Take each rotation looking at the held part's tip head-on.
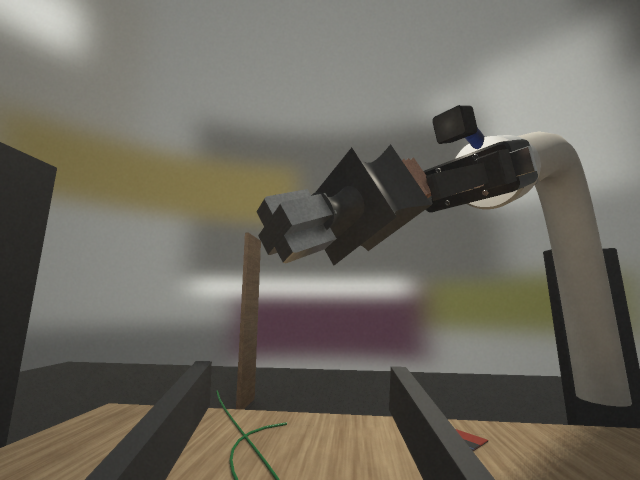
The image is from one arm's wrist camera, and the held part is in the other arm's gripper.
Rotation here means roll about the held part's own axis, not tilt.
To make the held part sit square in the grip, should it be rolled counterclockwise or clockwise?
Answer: clockwise

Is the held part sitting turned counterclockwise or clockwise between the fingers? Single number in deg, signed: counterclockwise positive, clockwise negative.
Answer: 20

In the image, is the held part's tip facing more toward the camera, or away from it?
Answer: toward
